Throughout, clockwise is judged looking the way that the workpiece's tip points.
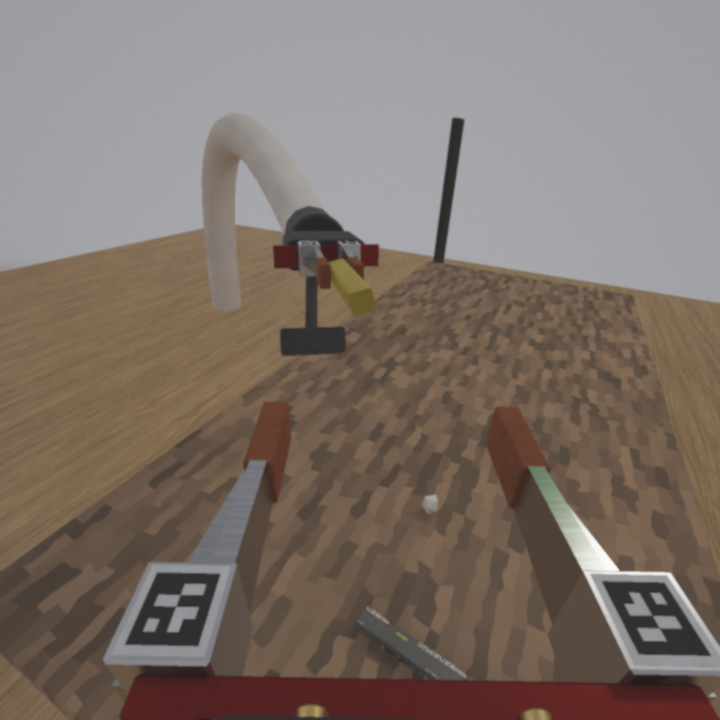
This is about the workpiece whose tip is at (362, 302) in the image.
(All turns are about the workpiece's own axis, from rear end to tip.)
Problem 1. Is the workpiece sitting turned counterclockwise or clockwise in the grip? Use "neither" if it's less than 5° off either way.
Clockwise
